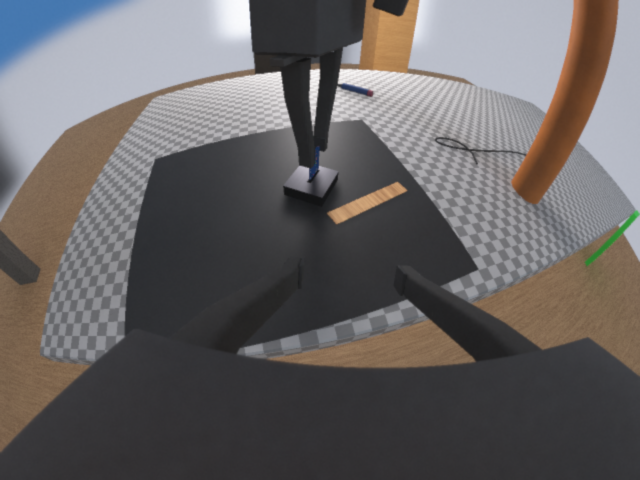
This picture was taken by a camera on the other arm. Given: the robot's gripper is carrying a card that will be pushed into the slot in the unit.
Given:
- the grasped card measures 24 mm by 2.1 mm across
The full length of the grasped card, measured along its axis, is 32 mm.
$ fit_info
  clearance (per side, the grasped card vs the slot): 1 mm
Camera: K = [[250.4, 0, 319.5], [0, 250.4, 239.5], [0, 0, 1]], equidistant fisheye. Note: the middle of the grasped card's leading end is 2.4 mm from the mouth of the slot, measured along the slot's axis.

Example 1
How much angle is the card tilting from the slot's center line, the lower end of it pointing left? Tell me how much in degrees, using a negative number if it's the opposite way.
0

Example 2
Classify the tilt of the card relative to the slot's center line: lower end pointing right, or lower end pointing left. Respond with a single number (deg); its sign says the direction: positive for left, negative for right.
0

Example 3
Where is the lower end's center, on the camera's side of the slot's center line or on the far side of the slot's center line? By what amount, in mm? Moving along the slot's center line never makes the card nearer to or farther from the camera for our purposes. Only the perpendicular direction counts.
1.2 mm to the far side
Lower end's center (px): (313, 173)
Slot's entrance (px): (313, 175)
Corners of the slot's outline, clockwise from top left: (316, 169), (319, 170), (310, 182), (307, 181)
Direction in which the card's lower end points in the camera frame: [-0.03, 0.59, 0.81]
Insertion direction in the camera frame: [-0.03, 0.59, 0.81]
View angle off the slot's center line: 51 deg
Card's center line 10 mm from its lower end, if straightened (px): (314, 166)
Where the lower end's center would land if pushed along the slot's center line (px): (313, 175)
